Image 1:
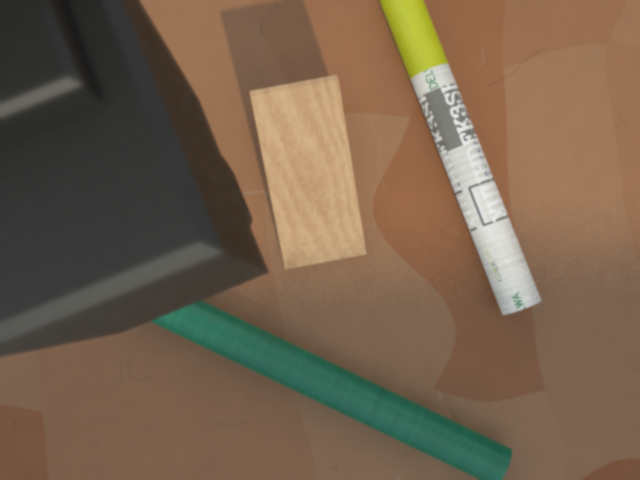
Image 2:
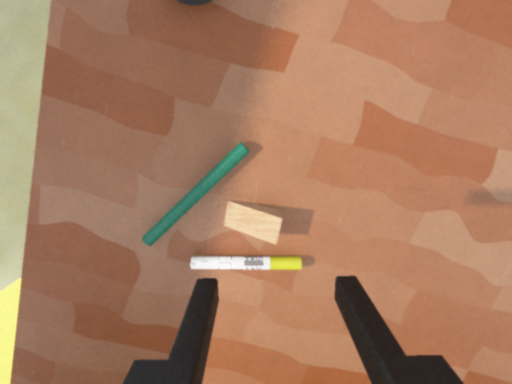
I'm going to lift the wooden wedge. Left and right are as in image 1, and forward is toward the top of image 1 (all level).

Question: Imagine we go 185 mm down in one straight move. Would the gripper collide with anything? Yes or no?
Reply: No
